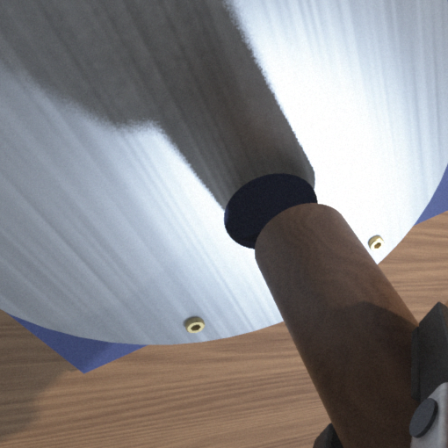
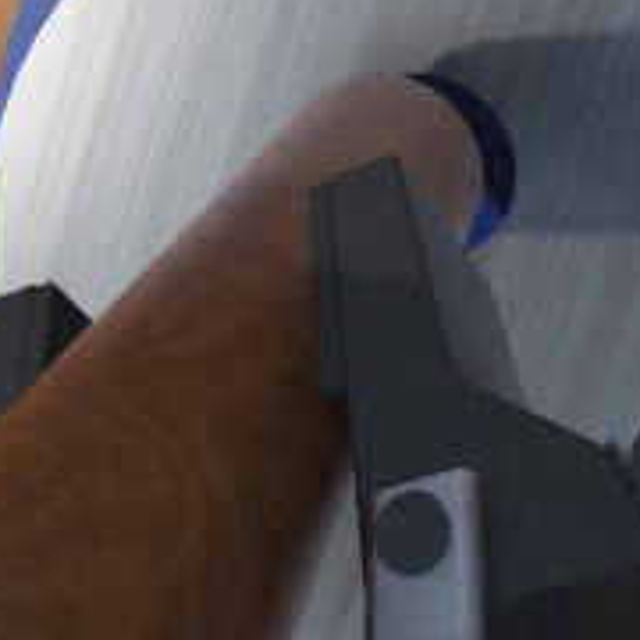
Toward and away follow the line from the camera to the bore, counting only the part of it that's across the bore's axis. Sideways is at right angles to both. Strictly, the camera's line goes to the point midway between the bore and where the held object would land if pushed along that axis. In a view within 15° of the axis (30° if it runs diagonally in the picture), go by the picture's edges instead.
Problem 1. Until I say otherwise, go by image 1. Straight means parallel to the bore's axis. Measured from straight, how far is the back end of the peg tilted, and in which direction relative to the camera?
3°, toward the camera
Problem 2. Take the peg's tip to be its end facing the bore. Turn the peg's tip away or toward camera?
toward
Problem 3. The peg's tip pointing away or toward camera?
away
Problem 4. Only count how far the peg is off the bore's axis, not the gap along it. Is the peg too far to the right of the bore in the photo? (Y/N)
Y
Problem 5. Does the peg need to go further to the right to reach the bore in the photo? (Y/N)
N
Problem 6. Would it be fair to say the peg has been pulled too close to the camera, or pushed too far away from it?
pushed
